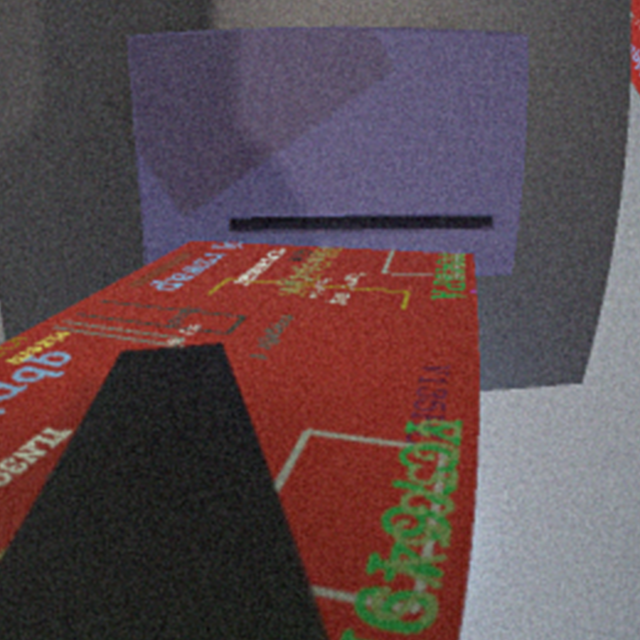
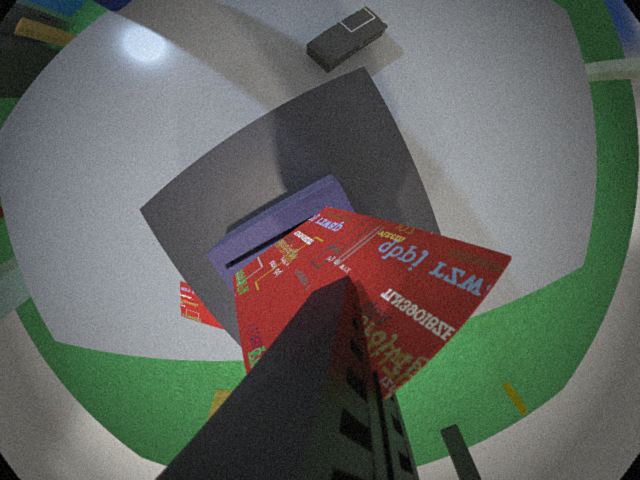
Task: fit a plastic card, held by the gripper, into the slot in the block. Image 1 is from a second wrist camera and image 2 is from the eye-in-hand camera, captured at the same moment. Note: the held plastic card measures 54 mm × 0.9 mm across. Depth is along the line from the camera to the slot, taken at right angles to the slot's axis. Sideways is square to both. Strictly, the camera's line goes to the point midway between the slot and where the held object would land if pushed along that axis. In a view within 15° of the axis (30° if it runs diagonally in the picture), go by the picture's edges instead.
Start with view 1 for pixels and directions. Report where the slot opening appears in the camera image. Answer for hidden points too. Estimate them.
(366, 223)
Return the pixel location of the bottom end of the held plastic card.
(325, 249)
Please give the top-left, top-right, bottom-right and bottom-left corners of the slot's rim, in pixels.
(228, 218), (494, 215), (492, 229), (229, 232)
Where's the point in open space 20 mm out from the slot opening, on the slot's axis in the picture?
(387, 258)
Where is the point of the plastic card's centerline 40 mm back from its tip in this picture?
(252, 331)
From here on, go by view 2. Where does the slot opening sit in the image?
(267, 244)
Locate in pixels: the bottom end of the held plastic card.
(280, 241)
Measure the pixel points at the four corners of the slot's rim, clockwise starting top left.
(224, 265), (314, 215), (317, 220), (227, 269)
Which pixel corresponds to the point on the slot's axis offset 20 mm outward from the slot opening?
(260, 259)
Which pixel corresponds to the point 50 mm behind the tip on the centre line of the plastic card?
(322, 283)
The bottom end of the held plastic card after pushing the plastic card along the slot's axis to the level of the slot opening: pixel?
(283, 233)
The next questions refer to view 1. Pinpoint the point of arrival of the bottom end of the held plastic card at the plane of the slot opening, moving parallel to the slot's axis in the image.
(318, 228)
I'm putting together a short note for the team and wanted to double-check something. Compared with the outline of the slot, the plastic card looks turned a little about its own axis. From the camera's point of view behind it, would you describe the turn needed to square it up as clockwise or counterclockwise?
Clockwise
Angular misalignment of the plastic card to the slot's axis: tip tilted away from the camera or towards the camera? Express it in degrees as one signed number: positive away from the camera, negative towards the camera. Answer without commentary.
+13
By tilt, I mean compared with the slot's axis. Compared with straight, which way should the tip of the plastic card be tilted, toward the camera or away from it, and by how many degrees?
Toward the camera, 13°
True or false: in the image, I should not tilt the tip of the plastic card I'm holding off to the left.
False
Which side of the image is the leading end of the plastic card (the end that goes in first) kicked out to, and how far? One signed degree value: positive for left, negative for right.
-15°
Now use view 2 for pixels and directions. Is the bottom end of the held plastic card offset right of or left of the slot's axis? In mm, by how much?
Right, 5.1 mm
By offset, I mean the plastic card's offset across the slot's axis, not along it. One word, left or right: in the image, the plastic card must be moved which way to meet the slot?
left
